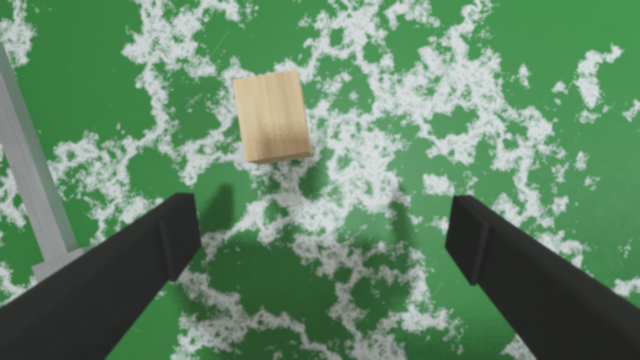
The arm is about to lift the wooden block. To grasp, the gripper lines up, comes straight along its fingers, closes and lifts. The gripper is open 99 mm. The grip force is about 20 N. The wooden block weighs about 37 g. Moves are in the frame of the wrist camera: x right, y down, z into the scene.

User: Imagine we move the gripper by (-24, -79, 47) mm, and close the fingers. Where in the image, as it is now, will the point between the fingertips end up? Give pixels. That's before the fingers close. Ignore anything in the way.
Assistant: (278, 66)

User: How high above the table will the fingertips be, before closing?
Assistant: 36 mm

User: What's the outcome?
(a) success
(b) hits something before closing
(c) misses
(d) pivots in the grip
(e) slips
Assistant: a

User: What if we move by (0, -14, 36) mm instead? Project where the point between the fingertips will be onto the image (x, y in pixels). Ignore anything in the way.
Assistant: (322, 183)

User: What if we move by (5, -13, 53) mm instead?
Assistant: (330, 185)
